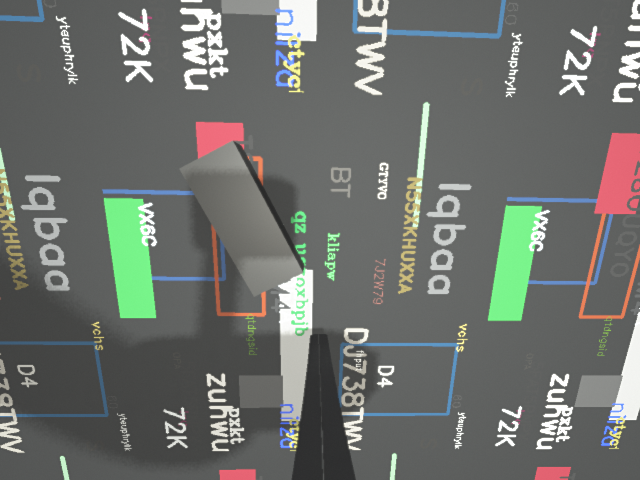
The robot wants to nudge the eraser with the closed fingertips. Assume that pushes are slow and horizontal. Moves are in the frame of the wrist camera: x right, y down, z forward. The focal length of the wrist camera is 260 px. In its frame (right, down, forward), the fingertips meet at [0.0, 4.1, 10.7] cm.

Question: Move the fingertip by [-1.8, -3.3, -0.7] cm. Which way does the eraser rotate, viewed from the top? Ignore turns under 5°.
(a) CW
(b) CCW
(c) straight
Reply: c

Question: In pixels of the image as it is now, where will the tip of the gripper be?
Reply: [272, 262]

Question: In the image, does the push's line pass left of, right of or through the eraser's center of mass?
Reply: Through it
